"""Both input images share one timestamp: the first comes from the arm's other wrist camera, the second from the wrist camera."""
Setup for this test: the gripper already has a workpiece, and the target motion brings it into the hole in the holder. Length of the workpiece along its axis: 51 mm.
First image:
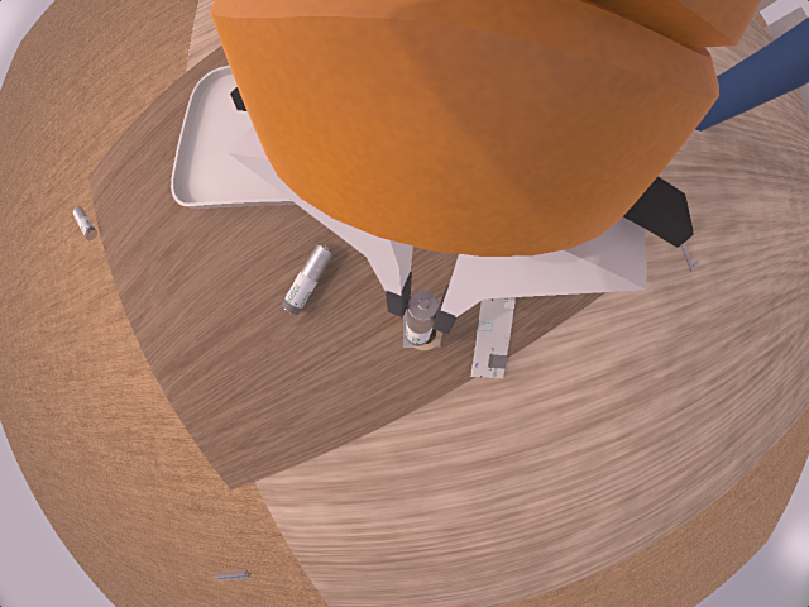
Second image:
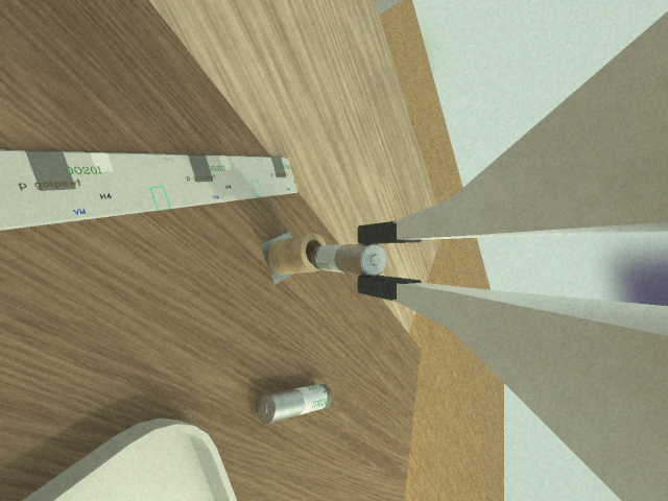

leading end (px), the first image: (417, 334)
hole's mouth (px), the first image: (424, 332)
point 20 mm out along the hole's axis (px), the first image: (426, 335)
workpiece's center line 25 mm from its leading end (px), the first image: (420, 321)
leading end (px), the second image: (321, 257)
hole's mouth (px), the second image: (315, 252)
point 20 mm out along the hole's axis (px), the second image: (341, 248)
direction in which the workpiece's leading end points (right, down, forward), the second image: [-0.49, 0.00, 0.87]
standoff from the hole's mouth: 0.2 cm
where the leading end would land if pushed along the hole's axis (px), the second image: (318, 257)
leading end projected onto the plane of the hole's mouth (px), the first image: (417, 334)
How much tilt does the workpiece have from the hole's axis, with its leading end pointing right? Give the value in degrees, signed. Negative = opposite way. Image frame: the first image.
-1
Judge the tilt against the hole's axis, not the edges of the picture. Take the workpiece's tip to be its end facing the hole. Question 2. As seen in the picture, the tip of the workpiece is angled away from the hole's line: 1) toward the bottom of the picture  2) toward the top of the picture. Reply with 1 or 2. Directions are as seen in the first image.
1
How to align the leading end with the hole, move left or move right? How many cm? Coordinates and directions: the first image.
0.4 cm right
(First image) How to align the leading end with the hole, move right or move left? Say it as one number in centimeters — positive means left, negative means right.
-0.4
